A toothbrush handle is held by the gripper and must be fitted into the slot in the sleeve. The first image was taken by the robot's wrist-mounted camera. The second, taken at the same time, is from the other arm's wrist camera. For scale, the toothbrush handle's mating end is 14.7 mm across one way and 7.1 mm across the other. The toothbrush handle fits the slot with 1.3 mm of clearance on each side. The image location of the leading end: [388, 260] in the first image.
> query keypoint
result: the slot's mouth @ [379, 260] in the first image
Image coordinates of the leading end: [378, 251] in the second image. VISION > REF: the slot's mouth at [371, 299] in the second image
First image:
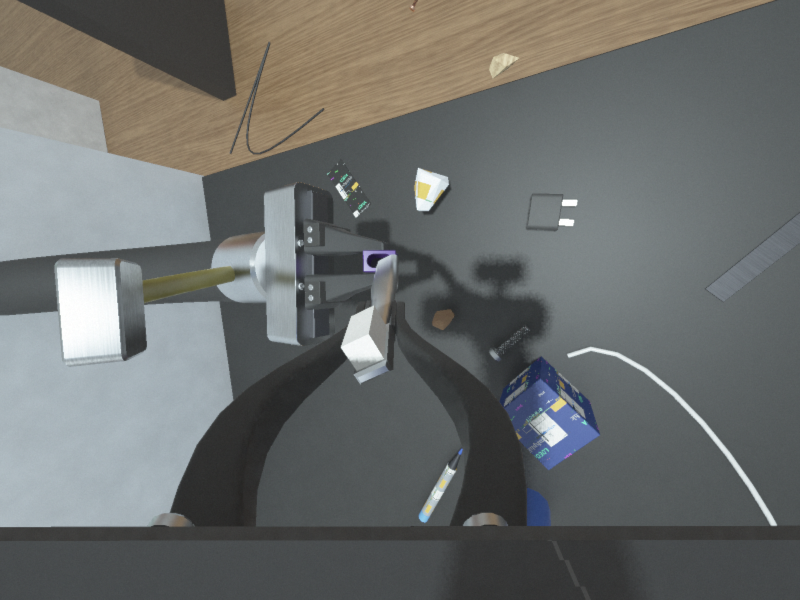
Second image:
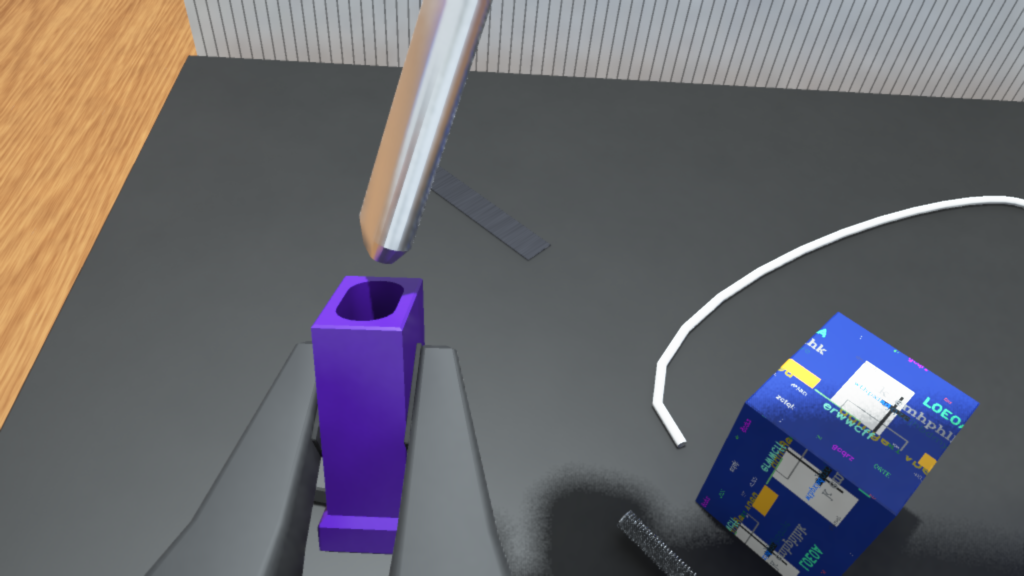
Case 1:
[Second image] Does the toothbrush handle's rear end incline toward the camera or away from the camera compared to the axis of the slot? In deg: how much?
5° toward
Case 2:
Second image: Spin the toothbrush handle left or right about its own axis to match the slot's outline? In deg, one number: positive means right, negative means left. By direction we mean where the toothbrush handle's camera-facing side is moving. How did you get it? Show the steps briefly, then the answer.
Across its leading end, its midline runs from [366, 250] to [390, 253]
Matched to the slot, that would run from [366, 247] to [390, 255]
So it's rolled about 27° right
Answer: -27
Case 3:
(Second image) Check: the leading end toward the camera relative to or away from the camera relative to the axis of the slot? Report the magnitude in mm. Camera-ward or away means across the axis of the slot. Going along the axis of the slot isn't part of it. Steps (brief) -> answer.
Leading end at [378, 251], slot at [371, 299]
Gap along the axis ≈ 6.4 mm
Pushed straight in, it lands at [380, 286]
Its miss has a component of 12.8 px away from the camera
Scale that way ≈ 2.2 px/mm
Offset = 12.8 / 2.2 = 5.8 mm
Answer: 5.8 mm away
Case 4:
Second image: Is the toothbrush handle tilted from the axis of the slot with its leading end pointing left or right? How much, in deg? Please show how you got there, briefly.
Leading end at [378, 251]
30 mm back along its center line: [430, 83]
If it were straight, that would be at [369, 71]
The difference has a component of 60.4 px right
At about 6.41 px/mm, that's 60.4 / 6.41 = 9.4 mm
Its rear end leans asin(9.4 / 30) = 18° that way, so its leading end points left
Answer: 18° left
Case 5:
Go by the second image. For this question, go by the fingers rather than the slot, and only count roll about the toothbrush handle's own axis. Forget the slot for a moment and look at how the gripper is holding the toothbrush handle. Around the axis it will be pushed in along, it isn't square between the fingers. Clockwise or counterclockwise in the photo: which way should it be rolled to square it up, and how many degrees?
clockwise, 27 degrees
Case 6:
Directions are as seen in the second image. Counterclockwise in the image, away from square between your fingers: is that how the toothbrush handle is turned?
Yes
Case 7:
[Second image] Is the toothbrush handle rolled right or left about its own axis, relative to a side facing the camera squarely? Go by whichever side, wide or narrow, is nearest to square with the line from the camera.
Right
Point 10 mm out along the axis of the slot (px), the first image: [378, 259]
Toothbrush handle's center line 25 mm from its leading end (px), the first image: [386, 271]
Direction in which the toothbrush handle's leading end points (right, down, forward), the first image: [0.00, -0.37, 0.93]
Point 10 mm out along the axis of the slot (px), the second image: [367, 243]
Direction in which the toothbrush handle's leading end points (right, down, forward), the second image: [-0.34, 0.86, 0.38]
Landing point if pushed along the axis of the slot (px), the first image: [388, 261]
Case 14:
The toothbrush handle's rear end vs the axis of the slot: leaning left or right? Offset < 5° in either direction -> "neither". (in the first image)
neither
